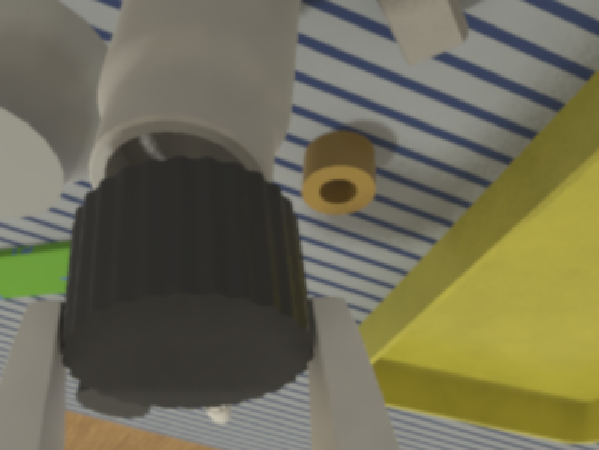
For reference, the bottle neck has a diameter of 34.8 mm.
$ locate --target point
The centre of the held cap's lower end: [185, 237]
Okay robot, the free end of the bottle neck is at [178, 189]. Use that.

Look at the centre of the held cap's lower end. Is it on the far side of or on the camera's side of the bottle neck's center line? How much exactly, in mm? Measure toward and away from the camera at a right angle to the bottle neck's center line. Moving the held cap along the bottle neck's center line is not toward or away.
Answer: Far side, 2.1 mm

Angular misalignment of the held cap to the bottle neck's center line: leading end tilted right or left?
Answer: Left

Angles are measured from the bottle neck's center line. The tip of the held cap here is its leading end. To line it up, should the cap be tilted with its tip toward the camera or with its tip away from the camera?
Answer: Tilt it 2° with its tip toward the camera.

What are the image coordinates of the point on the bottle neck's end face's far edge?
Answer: [169, 240]

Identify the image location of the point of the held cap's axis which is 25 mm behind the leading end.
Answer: [186, 358]

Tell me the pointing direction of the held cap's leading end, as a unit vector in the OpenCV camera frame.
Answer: [0.00, -0.86, 0.50]

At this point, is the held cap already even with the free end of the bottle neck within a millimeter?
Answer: No

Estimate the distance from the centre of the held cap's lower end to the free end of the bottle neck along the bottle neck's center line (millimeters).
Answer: 9.2 mm

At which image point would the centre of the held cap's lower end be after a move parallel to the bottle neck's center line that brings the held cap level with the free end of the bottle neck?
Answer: [191, 199]
